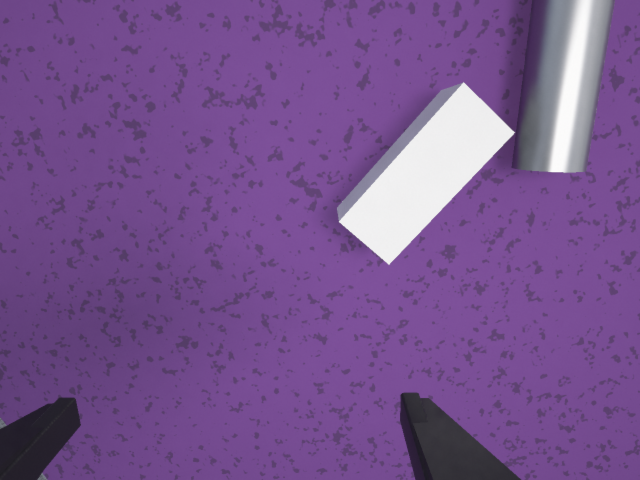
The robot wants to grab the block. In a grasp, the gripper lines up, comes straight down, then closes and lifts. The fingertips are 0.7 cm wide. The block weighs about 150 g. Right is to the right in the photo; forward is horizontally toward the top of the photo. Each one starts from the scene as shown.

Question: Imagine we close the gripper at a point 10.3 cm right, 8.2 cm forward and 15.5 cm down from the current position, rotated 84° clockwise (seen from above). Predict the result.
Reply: It slips out as the fingers close.

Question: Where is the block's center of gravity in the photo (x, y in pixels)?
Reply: (415, 174)

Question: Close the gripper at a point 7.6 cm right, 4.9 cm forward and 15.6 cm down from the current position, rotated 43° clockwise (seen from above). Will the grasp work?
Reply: Yes.

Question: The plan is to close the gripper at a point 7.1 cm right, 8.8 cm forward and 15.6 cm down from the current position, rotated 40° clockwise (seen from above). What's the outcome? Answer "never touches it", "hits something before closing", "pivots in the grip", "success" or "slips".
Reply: hits something before closing

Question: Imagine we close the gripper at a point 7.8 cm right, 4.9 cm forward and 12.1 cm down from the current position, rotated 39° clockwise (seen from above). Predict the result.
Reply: The fingers miss it, and close on air.

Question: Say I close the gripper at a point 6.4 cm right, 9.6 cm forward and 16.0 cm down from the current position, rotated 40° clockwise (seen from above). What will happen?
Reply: A finger hits the block on the way in.

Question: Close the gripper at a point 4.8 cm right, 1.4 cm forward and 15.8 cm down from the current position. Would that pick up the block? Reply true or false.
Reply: false

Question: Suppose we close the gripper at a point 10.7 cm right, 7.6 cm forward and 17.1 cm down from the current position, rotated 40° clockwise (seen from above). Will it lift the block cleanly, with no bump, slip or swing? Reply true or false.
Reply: false

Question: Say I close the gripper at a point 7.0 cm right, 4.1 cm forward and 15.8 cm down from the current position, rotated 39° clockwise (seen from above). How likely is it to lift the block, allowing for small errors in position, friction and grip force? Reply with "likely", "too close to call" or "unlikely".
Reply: likely

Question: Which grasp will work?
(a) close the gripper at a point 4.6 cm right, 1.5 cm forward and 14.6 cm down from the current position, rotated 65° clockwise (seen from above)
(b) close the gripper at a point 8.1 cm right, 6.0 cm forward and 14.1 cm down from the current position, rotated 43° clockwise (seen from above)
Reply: (b)
